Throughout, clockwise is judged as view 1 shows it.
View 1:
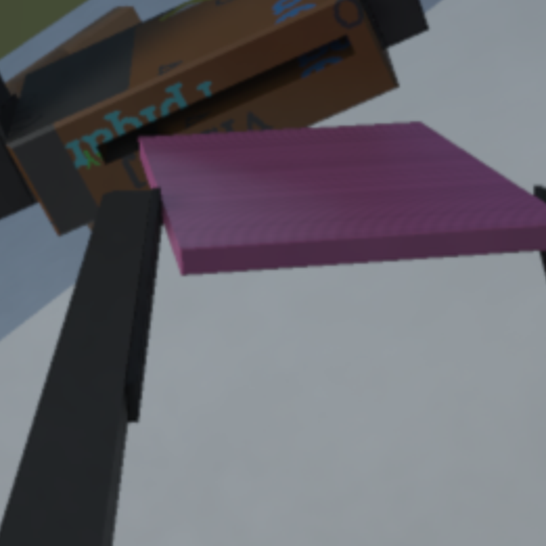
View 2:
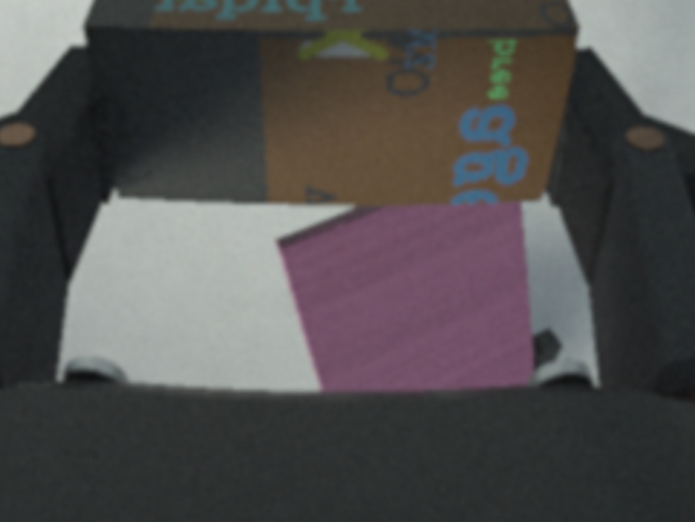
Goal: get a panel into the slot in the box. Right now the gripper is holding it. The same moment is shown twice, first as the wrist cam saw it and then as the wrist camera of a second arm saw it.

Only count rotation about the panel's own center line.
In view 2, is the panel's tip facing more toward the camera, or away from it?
Toward

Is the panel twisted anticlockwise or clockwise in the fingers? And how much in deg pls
Anticlockwise, 1.5°

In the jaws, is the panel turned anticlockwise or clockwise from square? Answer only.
Anticlockwise
